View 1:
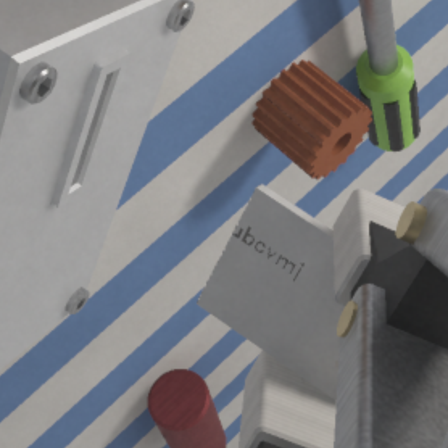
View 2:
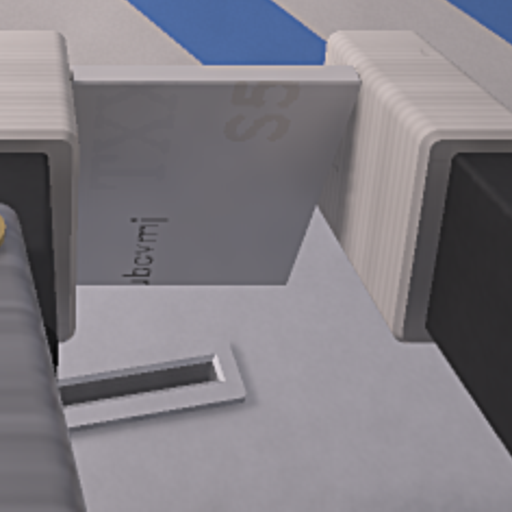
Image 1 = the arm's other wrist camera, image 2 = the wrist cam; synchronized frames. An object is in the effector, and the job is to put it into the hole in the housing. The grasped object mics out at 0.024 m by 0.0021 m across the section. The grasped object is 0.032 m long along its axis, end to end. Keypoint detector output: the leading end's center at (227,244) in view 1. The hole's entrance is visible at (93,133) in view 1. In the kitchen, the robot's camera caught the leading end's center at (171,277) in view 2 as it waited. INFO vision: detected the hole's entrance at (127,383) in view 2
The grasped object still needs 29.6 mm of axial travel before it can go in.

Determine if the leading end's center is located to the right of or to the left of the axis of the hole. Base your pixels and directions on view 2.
right
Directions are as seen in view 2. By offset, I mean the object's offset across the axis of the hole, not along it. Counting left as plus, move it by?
3 mm
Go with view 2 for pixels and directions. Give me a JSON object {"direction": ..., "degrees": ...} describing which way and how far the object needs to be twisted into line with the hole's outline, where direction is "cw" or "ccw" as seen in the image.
{"direction": "ccw", "degrees": 9}
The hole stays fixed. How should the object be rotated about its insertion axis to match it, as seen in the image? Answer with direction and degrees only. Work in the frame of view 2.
counterclockwise 9 degrees
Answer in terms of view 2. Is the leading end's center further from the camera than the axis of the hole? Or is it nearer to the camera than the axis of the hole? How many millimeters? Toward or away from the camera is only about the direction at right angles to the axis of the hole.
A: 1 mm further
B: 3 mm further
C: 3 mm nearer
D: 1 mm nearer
D
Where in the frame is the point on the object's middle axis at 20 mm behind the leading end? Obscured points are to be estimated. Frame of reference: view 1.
(331,315)
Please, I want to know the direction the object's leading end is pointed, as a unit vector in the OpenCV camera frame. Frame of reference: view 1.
[-0.83, -0.53, 0.19]
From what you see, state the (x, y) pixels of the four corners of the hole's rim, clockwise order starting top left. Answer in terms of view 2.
(34,388), (213,359), (219,377), (38,408)
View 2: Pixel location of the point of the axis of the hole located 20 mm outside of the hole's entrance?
(141,305)
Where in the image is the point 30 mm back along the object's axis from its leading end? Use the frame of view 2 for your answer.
(211,88)
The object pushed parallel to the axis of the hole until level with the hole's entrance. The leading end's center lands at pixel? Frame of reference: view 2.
(146,398)
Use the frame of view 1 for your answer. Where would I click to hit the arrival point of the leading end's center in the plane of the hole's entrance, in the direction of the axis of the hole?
(82,147)
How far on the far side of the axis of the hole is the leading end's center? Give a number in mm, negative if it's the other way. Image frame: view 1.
-1
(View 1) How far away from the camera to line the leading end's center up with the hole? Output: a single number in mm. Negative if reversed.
+1
